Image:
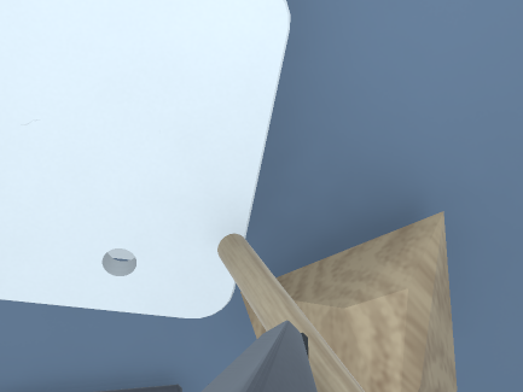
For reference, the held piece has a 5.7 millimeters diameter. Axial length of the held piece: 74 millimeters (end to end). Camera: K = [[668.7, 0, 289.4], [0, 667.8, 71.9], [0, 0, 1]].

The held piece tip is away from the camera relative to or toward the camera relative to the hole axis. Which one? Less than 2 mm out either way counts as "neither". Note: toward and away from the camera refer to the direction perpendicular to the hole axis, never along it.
toward

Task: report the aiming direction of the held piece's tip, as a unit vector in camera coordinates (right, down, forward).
[-0.34, -0.12, 0.93]

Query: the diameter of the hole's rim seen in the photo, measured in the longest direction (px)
35 px

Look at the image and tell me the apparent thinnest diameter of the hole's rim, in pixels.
28 px

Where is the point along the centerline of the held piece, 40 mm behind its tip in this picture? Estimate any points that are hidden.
(313, 362)

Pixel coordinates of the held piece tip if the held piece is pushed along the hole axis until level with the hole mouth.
(232, 237)

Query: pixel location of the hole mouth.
(119, 262)

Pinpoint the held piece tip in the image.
(232, 248)

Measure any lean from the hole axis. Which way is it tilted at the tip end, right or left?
left

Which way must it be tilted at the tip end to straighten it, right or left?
right

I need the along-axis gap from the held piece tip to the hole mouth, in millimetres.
3.5 mm

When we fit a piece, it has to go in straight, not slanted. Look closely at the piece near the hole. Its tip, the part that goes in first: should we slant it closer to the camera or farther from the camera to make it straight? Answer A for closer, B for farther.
A

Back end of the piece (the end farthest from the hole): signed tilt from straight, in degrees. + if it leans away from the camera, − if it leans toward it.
-16°

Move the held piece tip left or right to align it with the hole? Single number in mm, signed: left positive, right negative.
20.5

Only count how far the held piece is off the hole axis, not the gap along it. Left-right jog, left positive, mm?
20.5 mm

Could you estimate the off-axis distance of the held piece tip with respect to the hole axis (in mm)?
21.9 mm
